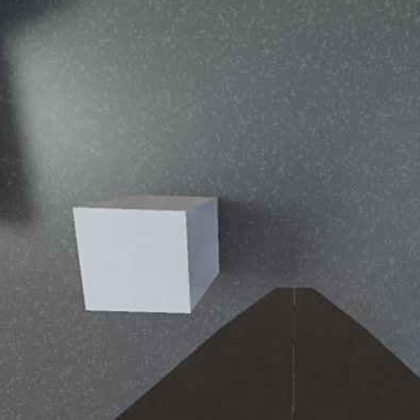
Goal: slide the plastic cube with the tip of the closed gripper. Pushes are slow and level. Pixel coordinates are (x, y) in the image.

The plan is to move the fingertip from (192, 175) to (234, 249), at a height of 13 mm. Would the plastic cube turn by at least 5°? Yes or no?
Yes
